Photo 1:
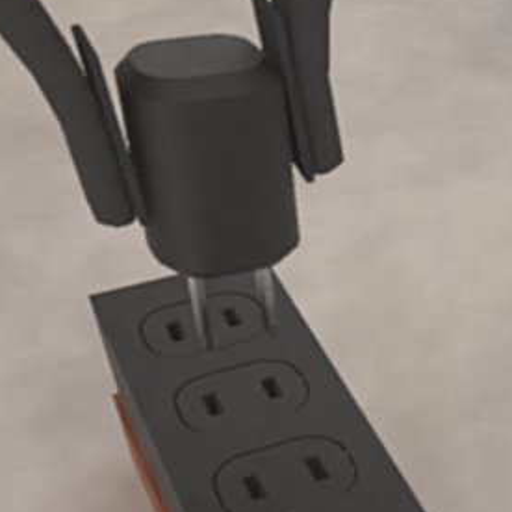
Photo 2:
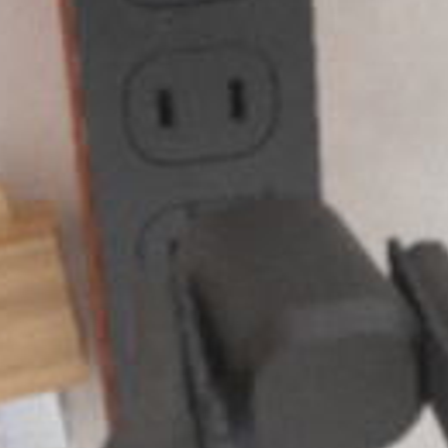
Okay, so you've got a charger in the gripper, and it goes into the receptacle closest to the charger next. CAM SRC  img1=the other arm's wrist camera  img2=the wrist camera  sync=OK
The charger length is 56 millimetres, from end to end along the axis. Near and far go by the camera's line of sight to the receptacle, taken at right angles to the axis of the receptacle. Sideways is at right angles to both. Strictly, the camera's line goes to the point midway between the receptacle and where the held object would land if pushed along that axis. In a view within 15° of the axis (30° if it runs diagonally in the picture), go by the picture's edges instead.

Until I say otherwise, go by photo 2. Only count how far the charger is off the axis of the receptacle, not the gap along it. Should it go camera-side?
Yes.

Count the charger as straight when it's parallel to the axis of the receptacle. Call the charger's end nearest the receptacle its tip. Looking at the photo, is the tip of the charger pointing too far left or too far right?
It's pointing too far left.

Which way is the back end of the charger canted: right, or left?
It's canted right.

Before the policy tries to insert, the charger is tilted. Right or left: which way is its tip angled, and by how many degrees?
Left, 4 degrees
